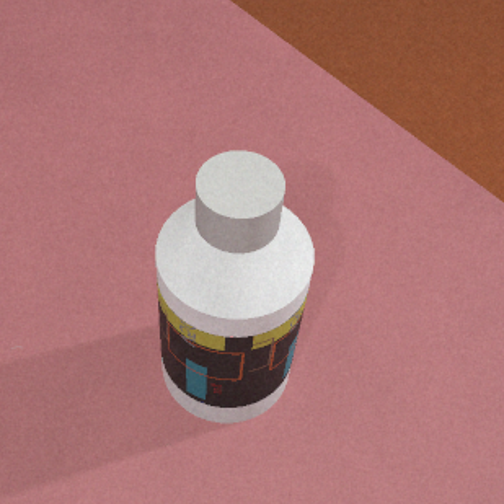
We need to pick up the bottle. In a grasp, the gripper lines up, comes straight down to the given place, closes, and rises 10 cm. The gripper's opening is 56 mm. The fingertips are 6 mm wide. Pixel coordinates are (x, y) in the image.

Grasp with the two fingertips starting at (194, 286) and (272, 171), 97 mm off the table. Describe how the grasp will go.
It's held firmly, and lifts cleanly.
